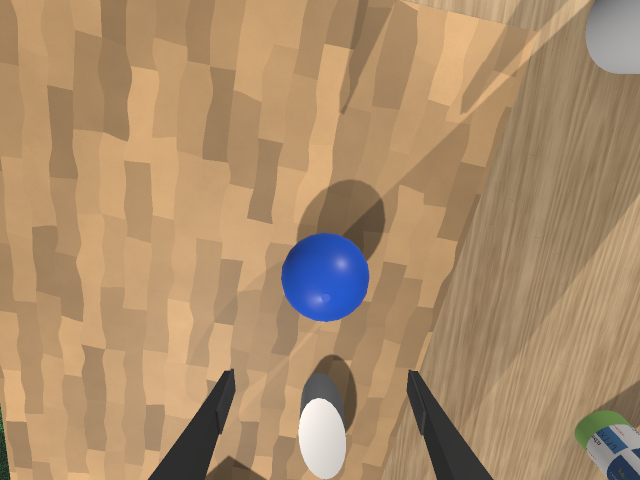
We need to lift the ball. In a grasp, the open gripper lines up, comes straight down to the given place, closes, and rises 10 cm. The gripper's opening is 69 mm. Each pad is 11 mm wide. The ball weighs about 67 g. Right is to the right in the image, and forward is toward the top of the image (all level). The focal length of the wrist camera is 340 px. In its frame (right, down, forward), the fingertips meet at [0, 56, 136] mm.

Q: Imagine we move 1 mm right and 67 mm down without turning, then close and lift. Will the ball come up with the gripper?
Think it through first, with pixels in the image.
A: Open fingertips: [263, 297] and [381, 298]
Their height above the table: 64 mm
Way in: clear.
Between the pads: nothing. They close 4 mm short of it.
Answer: No

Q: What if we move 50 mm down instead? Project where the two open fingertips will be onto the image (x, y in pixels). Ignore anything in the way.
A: [257, 314] and [385, 314]

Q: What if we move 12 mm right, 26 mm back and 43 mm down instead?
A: [280, 362] and [407, 362]

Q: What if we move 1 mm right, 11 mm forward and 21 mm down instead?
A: [246, 326] and [400, 326]

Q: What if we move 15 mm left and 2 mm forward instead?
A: [197, 376] and [370, 376]
